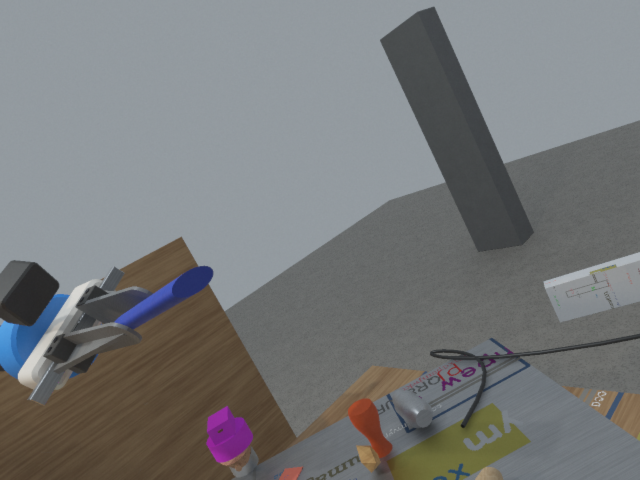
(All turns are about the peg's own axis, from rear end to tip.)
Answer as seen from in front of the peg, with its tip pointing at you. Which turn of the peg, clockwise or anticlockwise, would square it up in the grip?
anticlockwise
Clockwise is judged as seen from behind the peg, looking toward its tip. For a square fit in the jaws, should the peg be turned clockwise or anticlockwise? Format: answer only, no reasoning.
clockwise
